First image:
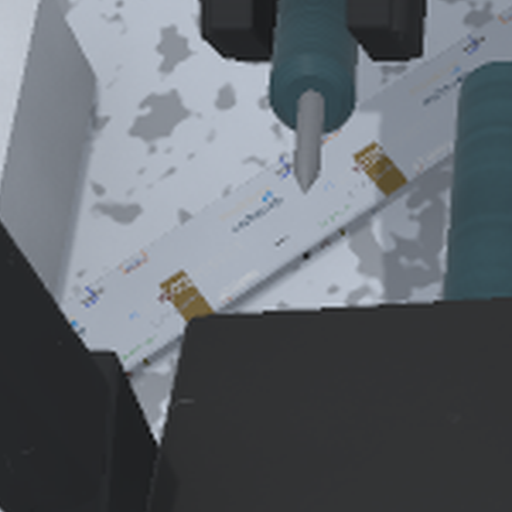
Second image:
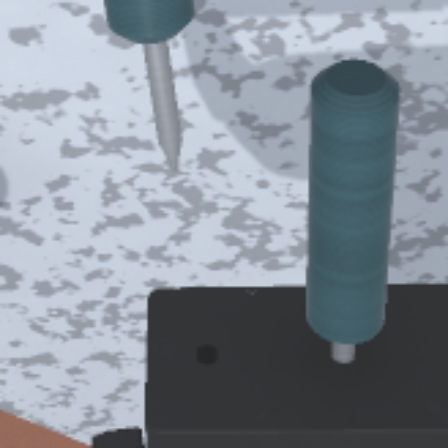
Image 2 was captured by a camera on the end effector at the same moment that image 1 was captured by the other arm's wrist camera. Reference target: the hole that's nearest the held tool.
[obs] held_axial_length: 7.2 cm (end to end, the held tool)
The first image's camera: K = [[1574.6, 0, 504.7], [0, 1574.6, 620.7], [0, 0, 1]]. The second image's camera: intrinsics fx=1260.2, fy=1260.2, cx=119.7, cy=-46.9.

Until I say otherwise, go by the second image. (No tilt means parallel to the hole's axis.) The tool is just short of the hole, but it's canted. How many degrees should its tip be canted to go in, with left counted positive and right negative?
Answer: +5°

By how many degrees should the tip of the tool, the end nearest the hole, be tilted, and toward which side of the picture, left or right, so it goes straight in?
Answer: 5° to the left

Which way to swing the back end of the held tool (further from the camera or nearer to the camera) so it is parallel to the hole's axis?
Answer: Nearer

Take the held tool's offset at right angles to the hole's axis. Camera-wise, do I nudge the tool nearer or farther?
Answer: nearer

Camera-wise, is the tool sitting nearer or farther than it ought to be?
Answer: farther

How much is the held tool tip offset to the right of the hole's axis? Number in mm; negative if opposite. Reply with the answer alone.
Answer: -3.7

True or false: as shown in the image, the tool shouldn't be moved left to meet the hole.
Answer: True

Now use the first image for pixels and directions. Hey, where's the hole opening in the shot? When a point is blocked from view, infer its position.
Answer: (299, 405)

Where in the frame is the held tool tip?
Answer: (304, 191)

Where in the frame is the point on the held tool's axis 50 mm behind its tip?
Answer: (318, 16)

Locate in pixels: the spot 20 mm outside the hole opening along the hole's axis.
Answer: (317, 284)

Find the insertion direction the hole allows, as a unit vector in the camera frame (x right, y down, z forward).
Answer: [-0.03, 0.81, -0.59]

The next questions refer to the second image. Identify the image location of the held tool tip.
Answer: (175, 171)

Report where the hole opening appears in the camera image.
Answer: (207, 354)

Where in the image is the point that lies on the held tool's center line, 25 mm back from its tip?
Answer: (151, 19)

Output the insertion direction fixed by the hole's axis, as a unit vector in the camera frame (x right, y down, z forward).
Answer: [0.06, 0.85, 0.53]

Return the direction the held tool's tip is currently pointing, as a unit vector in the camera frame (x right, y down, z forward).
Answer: [0.15, 0.90, 0.40]

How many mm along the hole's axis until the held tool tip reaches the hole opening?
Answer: 38.6 mm

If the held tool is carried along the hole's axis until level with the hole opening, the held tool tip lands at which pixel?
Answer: (184, 351)

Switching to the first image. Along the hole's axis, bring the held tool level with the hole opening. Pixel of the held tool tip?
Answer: (269, 411)

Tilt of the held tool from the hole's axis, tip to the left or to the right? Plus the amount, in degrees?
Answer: Right, 3°
